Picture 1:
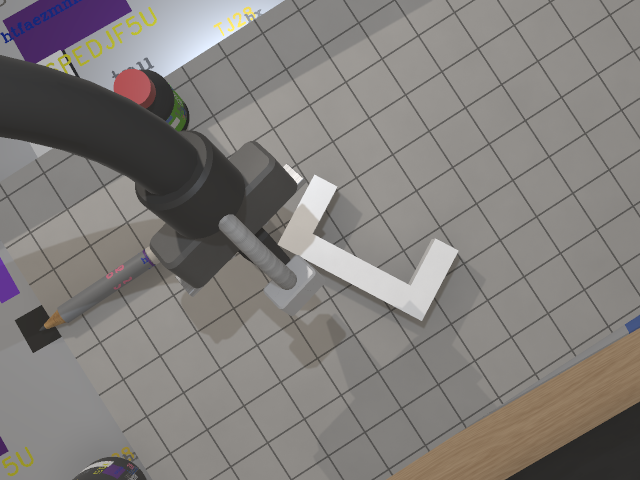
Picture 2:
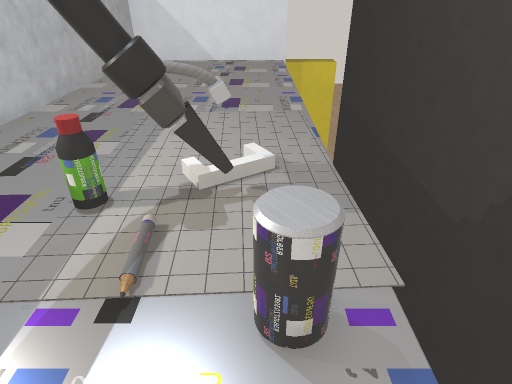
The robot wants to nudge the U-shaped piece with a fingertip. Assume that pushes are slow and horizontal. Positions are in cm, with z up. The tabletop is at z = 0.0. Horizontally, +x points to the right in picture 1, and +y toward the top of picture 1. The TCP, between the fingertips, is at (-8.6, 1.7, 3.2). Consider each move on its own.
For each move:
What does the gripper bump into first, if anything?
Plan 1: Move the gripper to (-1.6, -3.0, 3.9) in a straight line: Nothing
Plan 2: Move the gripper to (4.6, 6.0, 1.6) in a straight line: The U-shaped piece
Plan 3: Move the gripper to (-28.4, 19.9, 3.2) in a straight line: The bottle
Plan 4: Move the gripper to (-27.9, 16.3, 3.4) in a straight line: The bottle
